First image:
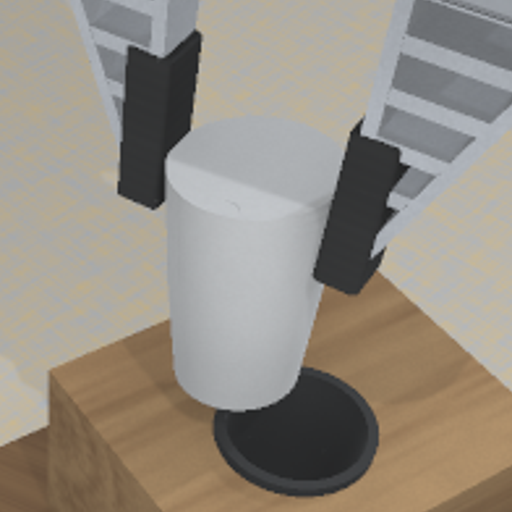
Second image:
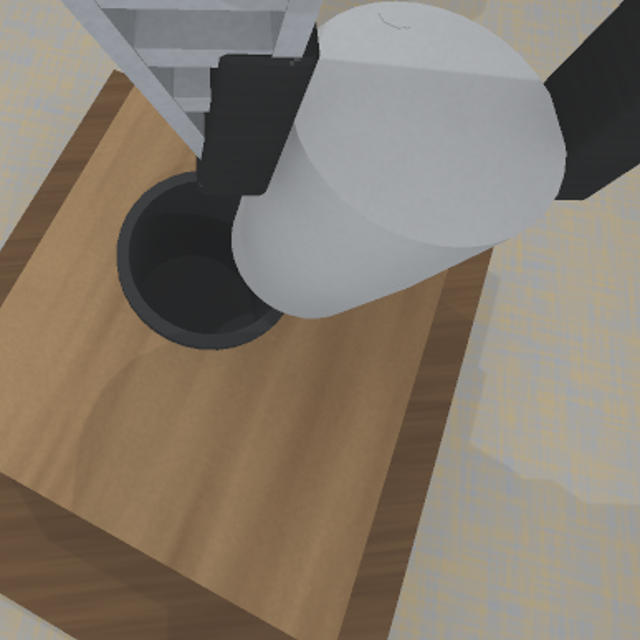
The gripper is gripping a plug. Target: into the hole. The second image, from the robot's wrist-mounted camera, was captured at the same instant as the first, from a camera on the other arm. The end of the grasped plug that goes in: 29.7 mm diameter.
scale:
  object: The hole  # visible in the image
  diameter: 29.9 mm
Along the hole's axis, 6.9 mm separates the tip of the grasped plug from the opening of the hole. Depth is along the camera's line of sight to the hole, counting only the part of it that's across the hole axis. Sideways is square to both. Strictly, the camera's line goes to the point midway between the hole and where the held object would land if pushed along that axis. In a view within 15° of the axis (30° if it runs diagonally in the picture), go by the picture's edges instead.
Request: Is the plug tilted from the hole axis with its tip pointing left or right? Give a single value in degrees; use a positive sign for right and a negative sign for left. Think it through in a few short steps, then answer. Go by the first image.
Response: Tip at (236, 366)
30 mm back along its center line: (248, 242)
If it were straight, that would be at (261, 248)
The difference has a component of 13.6 px left
At about 5.44 px/mm, that's 13.6 / 5.44 = 2.5 mm
Its rear end leans asin(2.5 / 30) = 5° that way, so its tip points right
So: +5
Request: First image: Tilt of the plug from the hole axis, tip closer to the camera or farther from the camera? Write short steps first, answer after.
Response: If it were straight, the plug would be seen about 46° from end-on
It's seen about 48° from end-on
Its rear end leans 48 - 46 = 2° farther from the camera, so its tip points closer to the camera
So: Closer
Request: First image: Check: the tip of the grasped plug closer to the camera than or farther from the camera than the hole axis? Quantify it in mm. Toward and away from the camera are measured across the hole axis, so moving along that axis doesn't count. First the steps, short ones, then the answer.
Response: The first image: tip at (236, 366), hole at (296, 424)
The second image: tip at (303, 245), hole at (209, 253)
Let g be the gap along the axis, d the offset away from the first image's camera, and s the offset to the right in the first image
s ≈ -15.0 mm
In the first image it looks 8.2 mm out along the axis: 0.69 g + 0.72 d + 0.03 s = 8.2
In the second image it looks 5.6 mm out along the axis: 0.34 g - 0.8 d - 0.5 s = 5.6
Solving: g = 7.0 mm, d = 5.3 mm
So: 5.3 mm farther
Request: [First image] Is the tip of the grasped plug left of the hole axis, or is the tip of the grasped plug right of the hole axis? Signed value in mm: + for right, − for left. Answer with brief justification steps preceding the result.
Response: Tip at (236, 366), hole at (296, 424)
Gap along the axis ≈ 6.9 mm
Pushed straight in, it lands at (231, 390)
Its miss has a component of 71.9 px left
Scale that way ≈ 4.77 px/mm
Offset = 71.9 / 4.77 = 15.1 mm
So: -15.1
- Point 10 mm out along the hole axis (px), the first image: (306, 390)
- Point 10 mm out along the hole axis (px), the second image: (213, 234)
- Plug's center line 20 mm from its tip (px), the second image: (345, 201)
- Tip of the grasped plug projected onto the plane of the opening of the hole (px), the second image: (295, 257)
